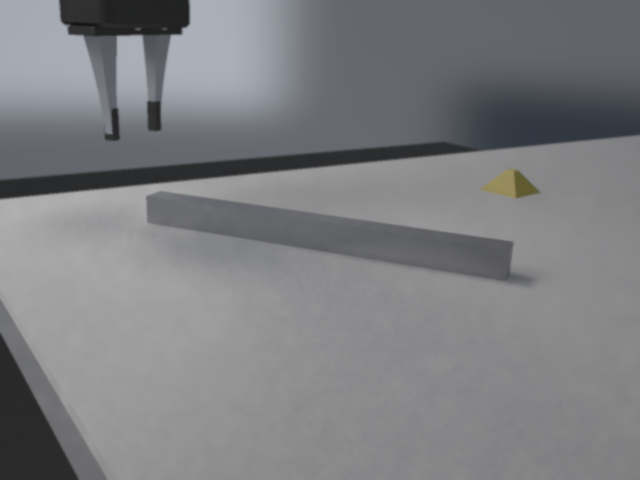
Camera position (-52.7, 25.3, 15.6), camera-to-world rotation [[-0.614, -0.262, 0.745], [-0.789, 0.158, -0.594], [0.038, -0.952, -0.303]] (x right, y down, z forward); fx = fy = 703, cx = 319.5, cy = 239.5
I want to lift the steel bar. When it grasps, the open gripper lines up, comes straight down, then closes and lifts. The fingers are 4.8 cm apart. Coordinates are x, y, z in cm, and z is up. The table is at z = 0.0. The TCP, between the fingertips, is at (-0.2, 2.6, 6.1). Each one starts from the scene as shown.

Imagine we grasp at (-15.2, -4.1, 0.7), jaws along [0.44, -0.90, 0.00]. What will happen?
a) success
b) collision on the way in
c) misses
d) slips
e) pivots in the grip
a

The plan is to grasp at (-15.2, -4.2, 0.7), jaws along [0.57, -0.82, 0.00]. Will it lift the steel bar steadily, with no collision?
Yes.

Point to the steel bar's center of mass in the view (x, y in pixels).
(315, 231)
